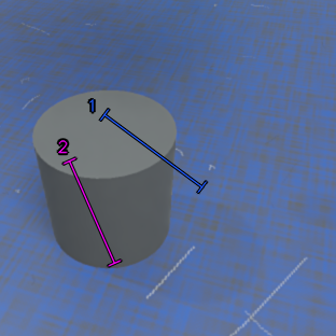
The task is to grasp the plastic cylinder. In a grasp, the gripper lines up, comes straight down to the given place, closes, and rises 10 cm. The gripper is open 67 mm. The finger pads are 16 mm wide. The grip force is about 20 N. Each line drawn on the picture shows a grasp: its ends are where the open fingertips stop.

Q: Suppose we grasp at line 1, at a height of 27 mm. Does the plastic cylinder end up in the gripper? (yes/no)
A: no
